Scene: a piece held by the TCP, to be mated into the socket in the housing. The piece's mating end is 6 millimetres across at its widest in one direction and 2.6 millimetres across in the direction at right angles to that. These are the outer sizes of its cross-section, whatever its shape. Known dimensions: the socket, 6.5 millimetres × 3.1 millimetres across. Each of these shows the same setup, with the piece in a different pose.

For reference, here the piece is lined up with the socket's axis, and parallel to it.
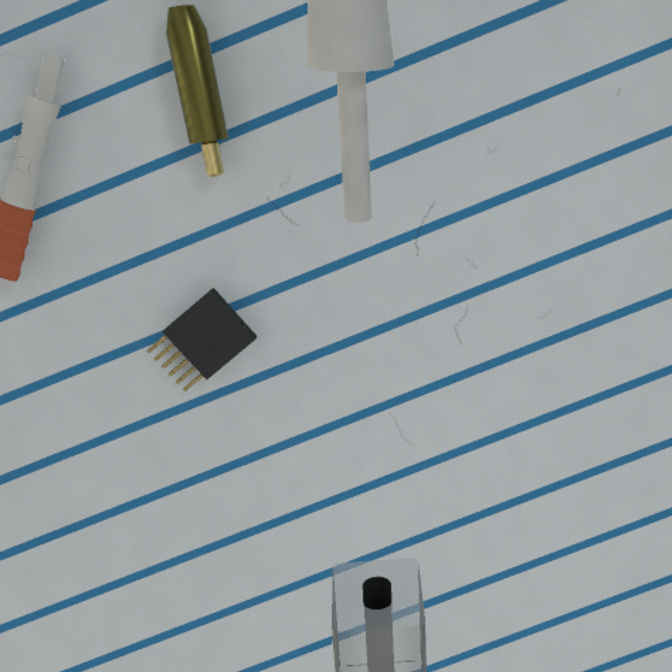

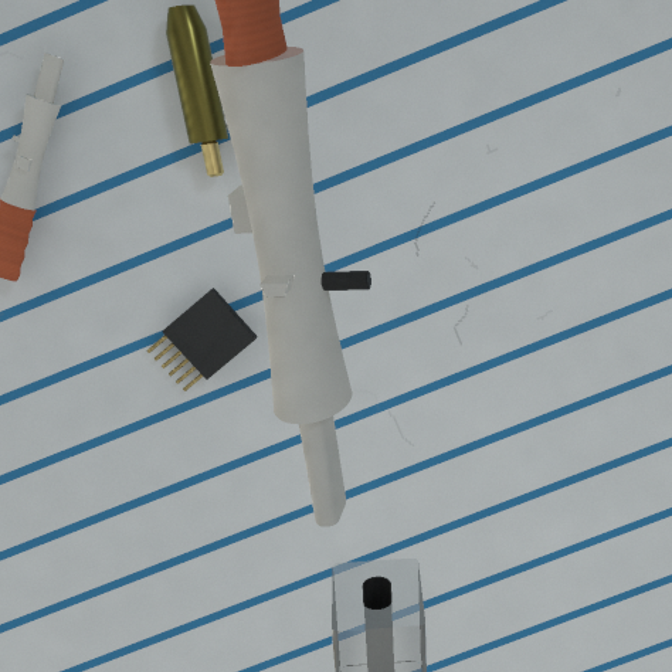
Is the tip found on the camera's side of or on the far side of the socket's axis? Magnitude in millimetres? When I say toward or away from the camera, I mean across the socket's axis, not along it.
0.3 mm to the camera's side
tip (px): (331, 512)
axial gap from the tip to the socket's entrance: 11.2 mm

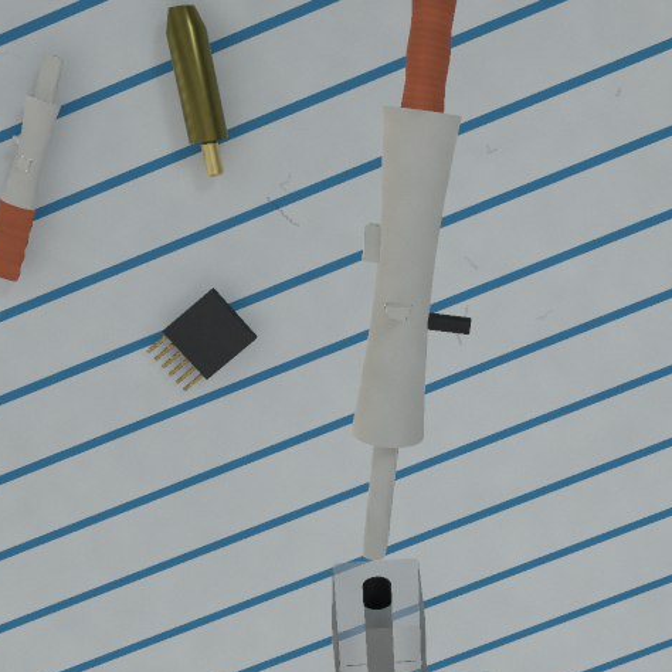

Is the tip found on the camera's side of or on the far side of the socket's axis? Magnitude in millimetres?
0.1 mm to the far side
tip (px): (375, 550)
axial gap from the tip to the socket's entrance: 5.7 mm

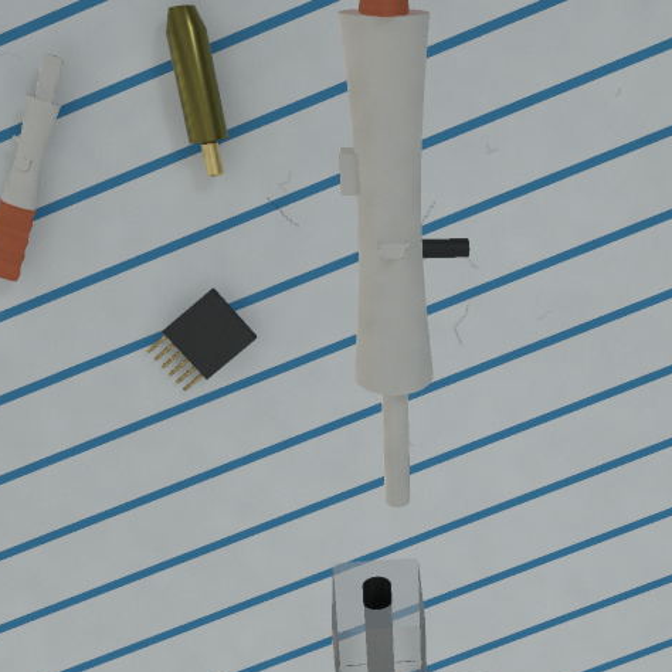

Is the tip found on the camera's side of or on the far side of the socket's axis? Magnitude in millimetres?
3.1 mm to the camera's side
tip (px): (397, 494)
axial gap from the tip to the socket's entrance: 14.6 mm

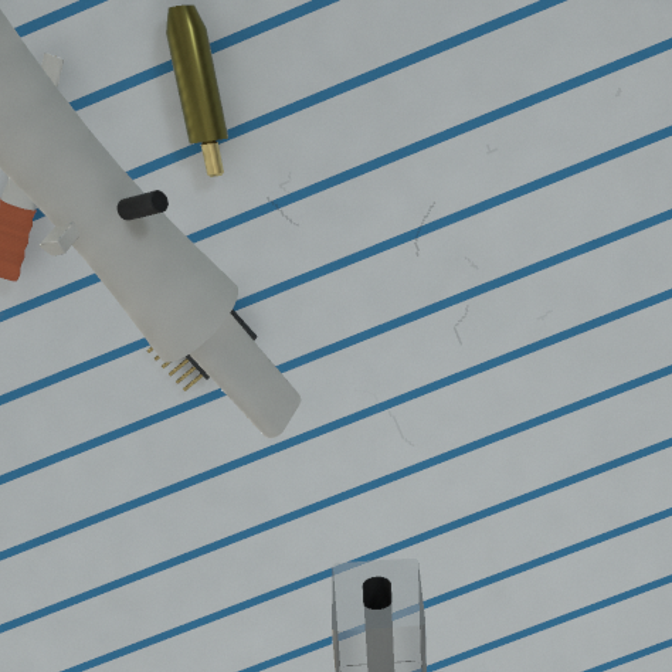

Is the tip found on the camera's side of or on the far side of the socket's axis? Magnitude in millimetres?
2.5 mm to the camera's side
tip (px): (283, 417)
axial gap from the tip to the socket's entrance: 24.1 mm

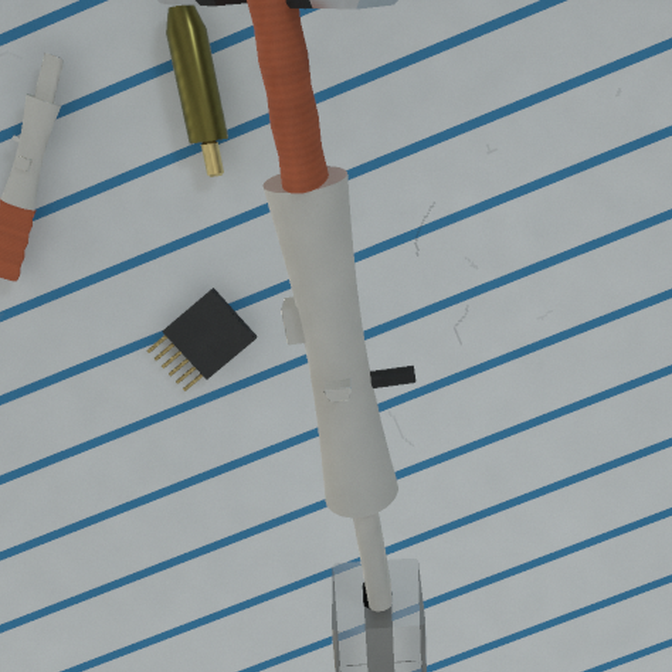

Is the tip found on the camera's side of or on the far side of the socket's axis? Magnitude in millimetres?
1.2 mm to the camera's side
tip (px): (380, 596)
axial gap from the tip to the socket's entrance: 0.3 mm

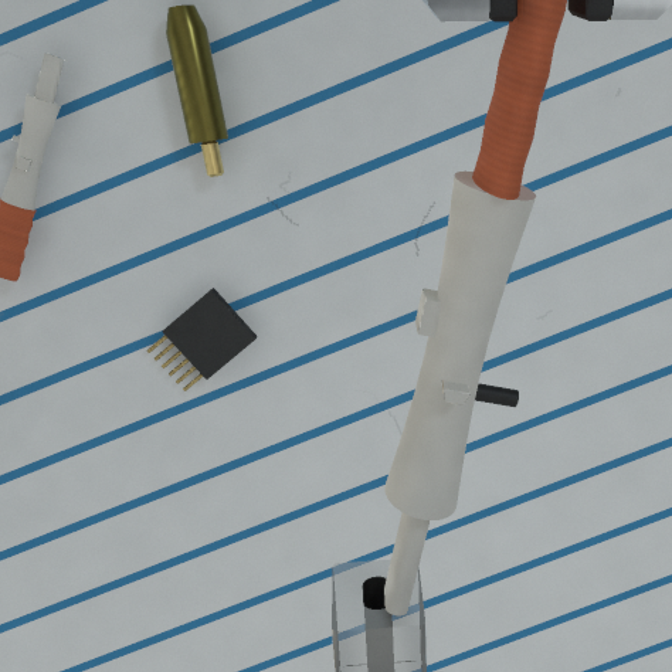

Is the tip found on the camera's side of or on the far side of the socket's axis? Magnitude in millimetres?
2.5 mm to the camera's side
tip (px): (395, 600)
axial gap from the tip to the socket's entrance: 0.4 mm

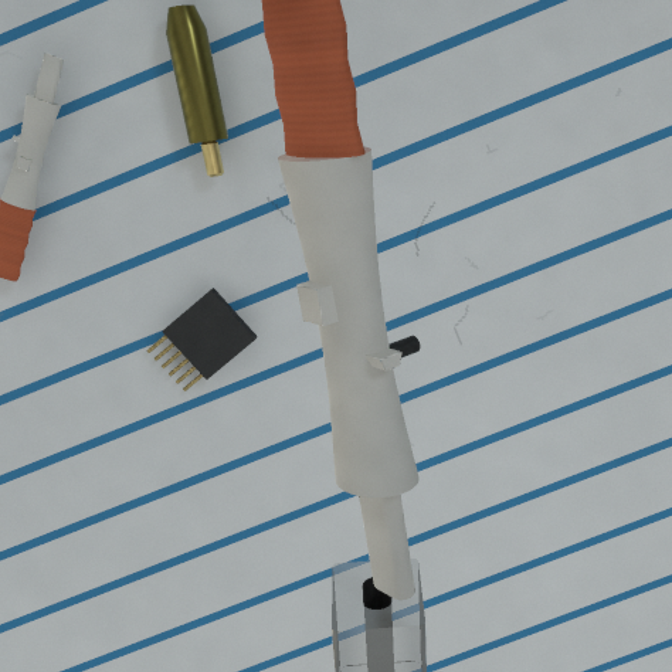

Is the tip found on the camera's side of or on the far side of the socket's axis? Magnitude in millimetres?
3.1 mm to the camera's side
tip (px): (394, 589)
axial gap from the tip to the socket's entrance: 2.4 mm
